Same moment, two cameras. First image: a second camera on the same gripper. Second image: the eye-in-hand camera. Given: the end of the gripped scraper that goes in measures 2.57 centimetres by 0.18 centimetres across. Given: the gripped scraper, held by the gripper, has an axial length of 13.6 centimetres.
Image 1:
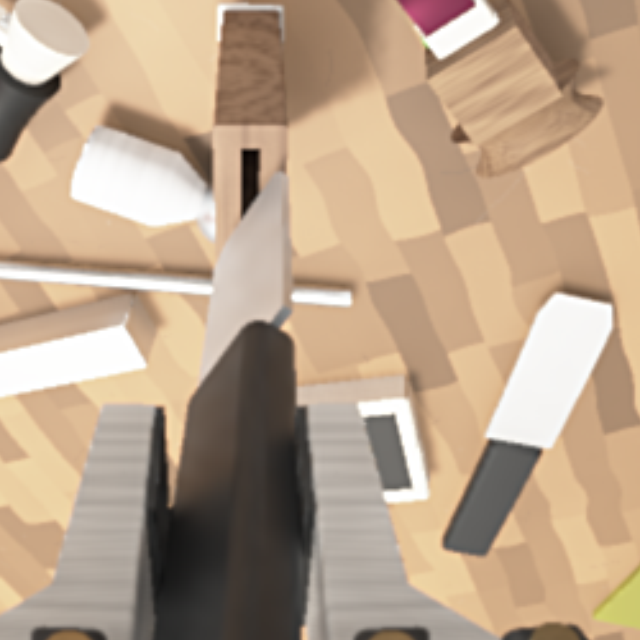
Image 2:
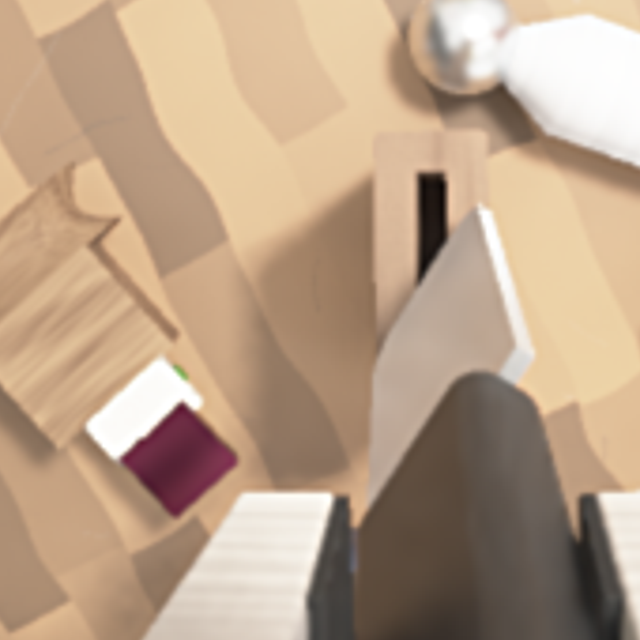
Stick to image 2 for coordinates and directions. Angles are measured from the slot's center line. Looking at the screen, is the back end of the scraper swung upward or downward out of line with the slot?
downward

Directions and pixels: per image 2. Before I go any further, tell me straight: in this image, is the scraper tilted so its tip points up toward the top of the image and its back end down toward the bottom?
Yes

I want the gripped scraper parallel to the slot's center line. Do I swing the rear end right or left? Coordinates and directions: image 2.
left

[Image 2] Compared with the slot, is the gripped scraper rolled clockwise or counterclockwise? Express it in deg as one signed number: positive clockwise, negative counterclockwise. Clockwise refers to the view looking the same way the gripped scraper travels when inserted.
32.5

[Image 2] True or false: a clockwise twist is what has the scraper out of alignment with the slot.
True

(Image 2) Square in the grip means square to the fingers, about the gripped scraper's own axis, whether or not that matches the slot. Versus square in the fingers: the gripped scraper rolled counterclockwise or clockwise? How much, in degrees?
32.4° clockwise
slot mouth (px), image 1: (250, 204)
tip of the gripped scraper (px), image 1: (251, 208)
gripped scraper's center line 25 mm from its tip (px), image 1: (248, 255)
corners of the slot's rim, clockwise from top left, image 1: (240, 148), (260, 148), (259, 256), (240, 256)
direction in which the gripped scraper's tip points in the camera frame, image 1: [0.05, -0.48, 0.88]
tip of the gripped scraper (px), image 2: (429, 275)
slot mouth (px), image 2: (432, 274)
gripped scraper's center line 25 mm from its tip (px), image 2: (434, 329)
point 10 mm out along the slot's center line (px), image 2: (432, 277)
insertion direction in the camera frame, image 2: [-0.01, -0.09, 1.00]
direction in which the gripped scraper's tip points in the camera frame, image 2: [-0.04, -0.30, 0.95]
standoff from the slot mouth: 1.8 mm
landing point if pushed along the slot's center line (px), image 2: (429, 275)
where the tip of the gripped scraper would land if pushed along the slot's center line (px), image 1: (251, 204)
